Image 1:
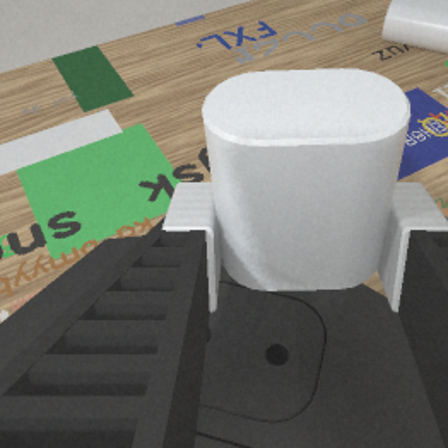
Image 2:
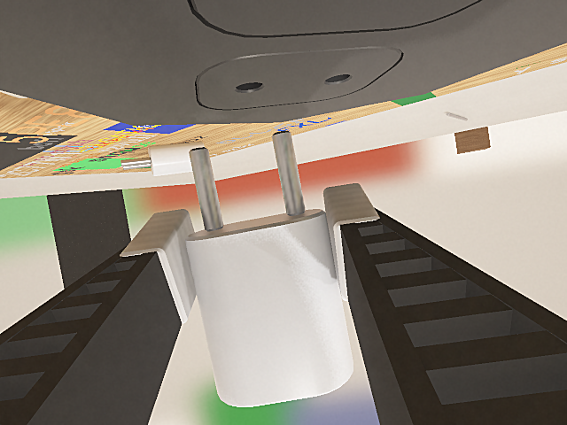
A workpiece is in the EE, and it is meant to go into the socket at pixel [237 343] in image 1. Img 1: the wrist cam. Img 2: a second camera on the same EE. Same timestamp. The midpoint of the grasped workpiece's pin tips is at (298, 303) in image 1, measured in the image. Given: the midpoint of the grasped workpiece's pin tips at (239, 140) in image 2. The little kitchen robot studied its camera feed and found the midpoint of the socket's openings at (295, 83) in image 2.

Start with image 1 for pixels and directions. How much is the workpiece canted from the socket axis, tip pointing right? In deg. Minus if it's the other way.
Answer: 1
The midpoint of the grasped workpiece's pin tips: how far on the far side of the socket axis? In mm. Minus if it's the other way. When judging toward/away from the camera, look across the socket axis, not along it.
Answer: 5.8
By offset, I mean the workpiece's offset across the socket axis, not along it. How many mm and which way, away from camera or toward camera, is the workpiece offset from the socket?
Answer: 5.8 mm away from the camera.
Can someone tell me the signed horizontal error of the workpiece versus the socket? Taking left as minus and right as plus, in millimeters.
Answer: +14.1 mm
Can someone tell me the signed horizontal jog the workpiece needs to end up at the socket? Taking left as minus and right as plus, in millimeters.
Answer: -14.1 mm
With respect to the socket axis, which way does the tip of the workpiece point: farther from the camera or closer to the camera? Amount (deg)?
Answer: closer, 1°
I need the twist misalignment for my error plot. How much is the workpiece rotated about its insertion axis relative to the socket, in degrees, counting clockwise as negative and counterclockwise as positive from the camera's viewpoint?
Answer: 16°
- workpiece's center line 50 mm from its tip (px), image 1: (304, 131)
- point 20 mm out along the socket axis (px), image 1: (233, 297)
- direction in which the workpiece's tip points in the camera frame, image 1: [0.04, 0.70, 0.71]
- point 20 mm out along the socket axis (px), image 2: (310, 179)
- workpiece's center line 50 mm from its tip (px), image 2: (281, 353)
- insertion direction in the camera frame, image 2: [-0.16, -0.99, -0.04]
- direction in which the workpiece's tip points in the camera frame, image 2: [-0.19, -0.98, -0.06]
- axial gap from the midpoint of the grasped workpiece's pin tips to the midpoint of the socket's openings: 8.6 mm
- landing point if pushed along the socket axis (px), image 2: (232, 102)
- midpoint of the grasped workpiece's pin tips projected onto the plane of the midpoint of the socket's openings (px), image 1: (296, 322)
